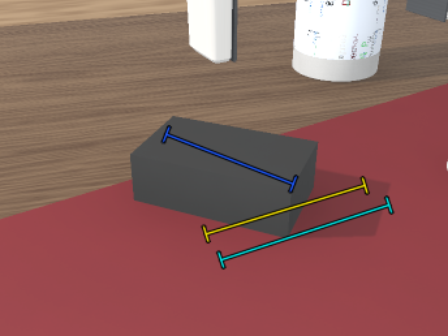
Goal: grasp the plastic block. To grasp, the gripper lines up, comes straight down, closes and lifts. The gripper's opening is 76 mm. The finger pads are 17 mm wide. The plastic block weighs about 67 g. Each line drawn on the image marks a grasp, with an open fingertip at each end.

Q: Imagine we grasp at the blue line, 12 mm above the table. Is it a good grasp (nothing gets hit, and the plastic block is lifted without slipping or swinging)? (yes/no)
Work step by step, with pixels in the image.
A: Open fingertips: [166, 134] and [293, 183]
Way in: a finger hits the plastic block at [305, 152].
Answer: no
